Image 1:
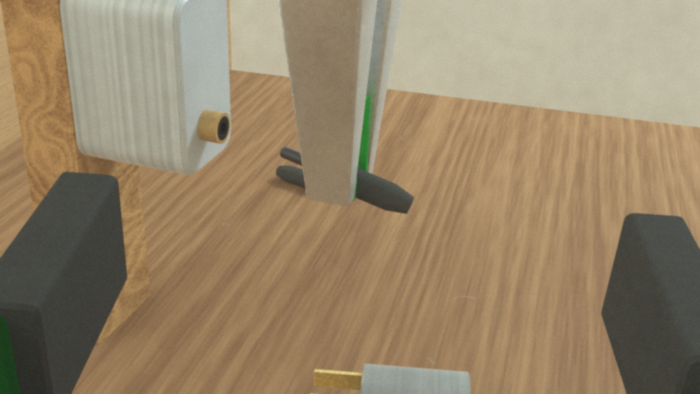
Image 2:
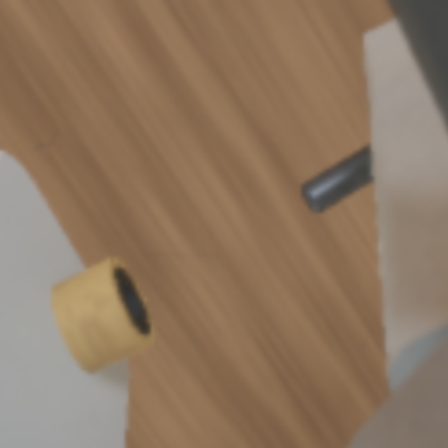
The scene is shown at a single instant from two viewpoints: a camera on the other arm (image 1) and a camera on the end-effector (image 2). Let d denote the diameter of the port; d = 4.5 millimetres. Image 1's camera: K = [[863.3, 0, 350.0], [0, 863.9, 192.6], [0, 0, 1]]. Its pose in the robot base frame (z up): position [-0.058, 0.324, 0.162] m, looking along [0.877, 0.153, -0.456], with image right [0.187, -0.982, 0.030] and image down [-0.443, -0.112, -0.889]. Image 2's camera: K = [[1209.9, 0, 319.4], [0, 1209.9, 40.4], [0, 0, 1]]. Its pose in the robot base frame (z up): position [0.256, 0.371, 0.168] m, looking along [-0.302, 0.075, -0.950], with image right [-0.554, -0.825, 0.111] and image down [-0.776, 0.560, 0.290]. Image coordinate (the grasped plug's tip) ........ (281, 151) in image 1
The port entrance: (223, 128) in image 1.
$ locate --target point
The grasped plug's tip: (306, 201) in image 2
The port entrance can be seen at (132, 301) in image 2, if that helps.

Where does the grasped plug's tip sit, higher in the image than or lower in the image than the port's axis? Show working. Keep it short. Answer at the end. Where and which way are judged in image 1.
Tip at (281, 151), port at (223, 128)
Gap along the axis ≈ 22.0 mm
Pushed straight in, it lands at (223, 140)
Its miss has a component of 12.0 px down in the image
Scale that way ≈ 2.9 px/mm
Offset = 12.0 / 2.9 = 4.1 mm
So: Lower
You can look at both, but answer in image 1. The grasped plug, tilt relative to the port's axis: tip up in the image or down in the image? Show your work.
Tip at (281, 151)
30 mm back along its center line: (362, 185)
If it were straight, that would be at (365, 166)
The difference has a component of 19.3 px down in the image
At about 3.02 px/mm, that's 19.3 / 3.02 = 6.4 mm
Its rear end leans asin(6.4 / 30) = 12° that way, so its tip points up in the image
So: Up
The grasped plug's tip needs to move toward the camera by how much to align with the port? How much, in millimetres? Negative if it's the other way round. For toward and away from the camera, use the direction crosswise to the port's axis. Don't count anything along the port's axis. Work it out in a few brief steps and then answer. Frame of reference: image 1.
Image 1: tip at (281, 151), port at (223, 128)
Image 2: tip at (306, 201), port at (132, 301)
Let g be the gap along the axis, d the offset away from image 1's camera, and s the offset downward in image 1
s ≈ 4.1 mm
In image 1 it looks 20.6 mm out along the axis: 0.9 g + 0.43 d = 20.6
In image 2 it looks -1.7 mm across the axis (down is positive): -1.0 d + 0.01 s = -1.7
Solving: g = 22.1 mm, d = 1.7 mm
So: 1.7
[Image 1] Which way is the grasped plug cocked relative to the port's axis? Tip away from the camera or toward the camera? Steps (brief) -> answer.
If it were straight, the grasped plug would be seen about 68° from end-on
It's seen about 75° from end-on
Its rear end leans 75 - 68 = 7° away from the camera, so its tip points toward the camera
So: Toward
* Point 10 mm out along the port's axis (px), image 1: (249, 133)
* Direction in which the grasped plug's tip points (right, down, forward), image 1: [-0.91, -0.39, 0.17]
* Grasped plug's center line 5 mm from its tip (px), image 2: (343, 179)
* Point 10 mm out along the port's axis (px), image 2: (212, 262)
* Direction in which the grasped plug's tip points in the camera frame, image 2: [-0.85, 0.49, -0.20]
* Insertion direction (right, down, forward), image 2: [-0.90, 0.43, 0.03]
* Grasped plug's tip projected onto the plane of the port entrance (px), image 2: (134, 283)
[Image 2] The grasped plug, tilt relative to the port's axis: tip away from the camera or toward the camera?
Toward
